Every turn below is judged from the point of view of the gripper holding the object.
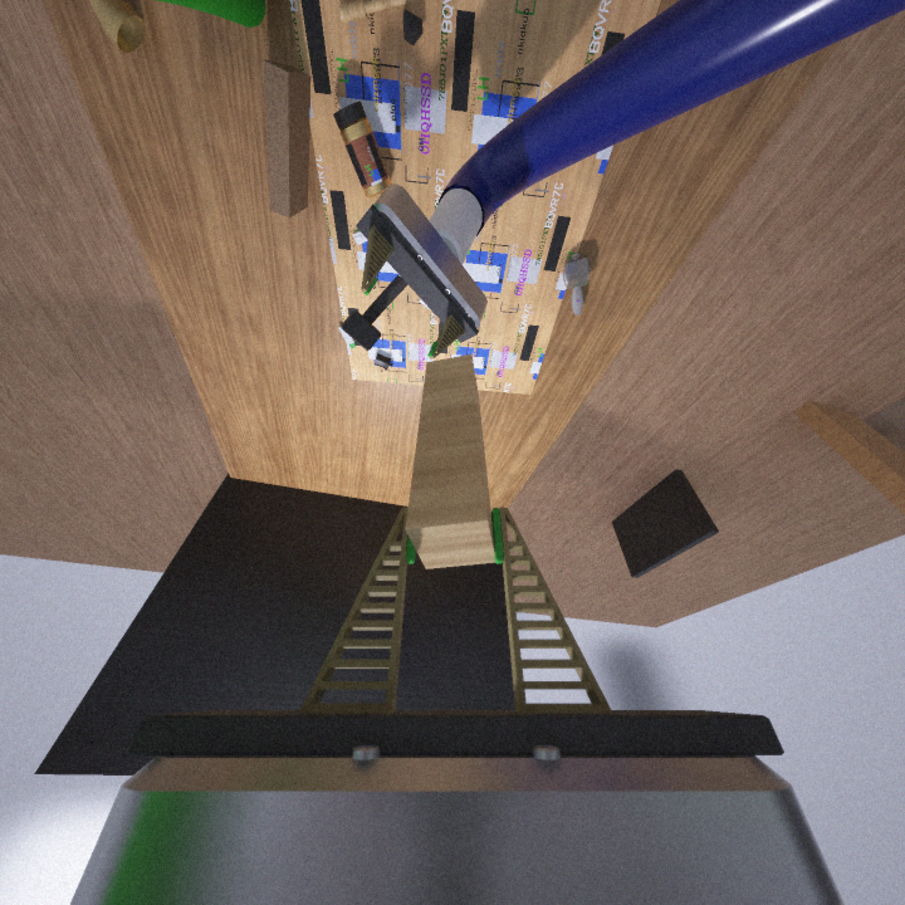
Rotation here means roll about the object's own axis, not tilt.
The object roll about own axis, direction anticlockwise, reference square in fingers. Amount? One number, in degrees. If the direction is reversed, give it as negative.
11
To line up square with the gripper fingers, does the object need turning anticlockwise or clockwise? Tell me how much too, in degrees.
clockwise, 11°
